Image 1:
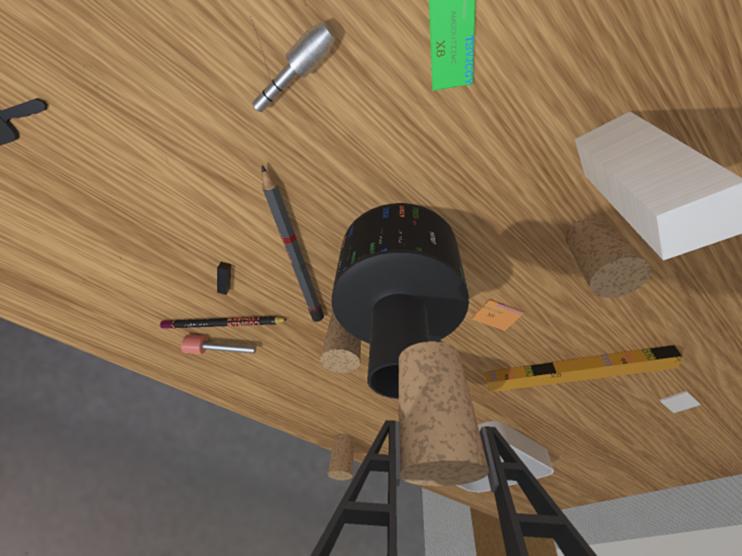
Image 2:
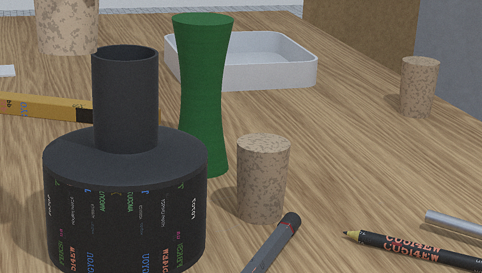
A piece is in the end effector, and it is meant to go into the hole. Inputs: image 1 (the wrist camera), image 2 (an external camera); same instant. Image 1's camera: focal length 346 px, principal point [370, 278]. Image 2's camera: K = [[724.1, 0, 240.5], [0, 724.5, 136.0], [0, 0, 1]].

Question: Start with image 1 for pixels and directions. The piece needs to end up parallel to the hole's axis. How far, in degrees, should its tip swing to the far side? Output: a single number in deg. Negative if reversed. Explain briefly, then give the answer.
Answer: If it were straight, the piece would be seen about 54° from end-on
It's seen about 59° from end-on
Its back end leans 59 - 54 = 5° to the far side, so its tip points to the near side
=> 5
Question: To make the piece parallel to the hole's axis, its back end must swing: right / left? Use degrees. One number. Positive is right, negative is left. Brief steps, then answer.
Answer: Tip at [428, 358]
30 mm back along its center line: [438, 431]
If it were straight, that would be at [434, 428]
The difference has a component of 3.5 px right
At about 2.82 px/mm, that's 3.5 / 2.82 = 1.2 mm
Its back end leans asin(1.2 / 30) = 2° that way, so its tip points left
=> -2
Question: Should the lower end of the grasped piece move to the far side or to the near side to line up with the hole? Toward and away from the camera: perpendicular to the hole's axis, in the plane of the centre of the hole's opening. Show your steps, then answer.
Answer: Image 1: tip at [428, 358], hole at [399, 382]
Image 2: tip at [68, 50], hole at [124, 52]
Let g be the gap along the axis, d the offset away from image 1's camera, and s the offset to the right in image 1
s ≈ 13.4 mm
In image 1 it looks -9.8 mm out along the axis: 0.85 g + 0.53 d - 0.02 s = -9.8
In image 2 it looks -24.8 mm across the axis (right is positive): 0.56 d - 0.83 s = -24.8
Solving: g = 4.0 mm, d = -24.4 mm
=> Far side
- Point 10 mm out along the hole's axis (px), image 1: [399, 401]
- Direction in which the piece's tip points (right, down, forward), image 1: [0.01, -0.72, 0.70]
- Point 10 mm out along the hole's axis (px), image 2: [124, 31]
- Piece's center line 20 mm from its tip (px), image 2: [66, 5]
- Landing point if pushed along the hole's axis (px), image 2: [68, 59]
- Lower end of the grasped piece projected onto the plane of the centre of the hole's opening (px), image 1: [428, 350]
